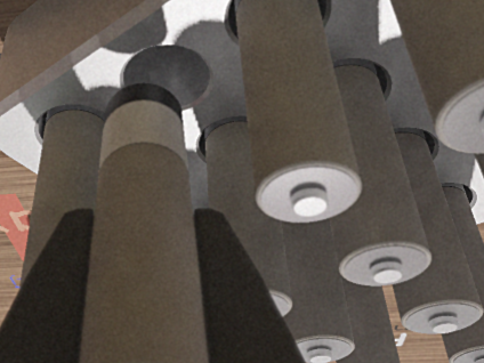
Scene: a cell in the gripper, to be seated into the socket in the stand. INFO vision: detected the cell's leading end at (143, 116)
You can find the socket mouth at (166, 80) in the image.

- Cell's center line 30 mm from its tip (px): (143, 277)
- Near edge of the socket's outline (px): (167, 47)
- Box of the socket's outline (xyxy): [123, 47, 210, 111]
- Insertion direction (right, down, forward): [0.02, -0.79, 0.61]
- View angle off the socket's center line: 44°
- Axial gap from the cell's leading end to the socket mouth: 9.1 mm
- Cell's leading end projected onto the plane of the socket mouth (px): (145, 69)
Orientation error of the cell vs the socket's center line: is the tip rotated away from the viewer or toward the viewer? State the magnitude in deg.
Away, 16°
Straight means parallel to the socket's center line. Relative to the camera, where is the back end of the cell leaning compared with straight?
Toward the camera
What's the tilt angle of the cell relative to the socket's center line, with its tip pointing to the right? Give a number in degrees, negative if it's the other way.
-1
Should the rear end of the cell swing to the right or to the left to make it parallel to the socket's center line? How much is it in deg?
Left, 1°
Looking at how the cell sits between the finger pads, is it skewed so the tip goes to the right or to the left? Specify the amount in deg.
0°
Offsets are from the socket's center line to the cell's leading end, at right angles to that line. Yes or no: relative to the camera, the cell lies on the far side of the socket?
No
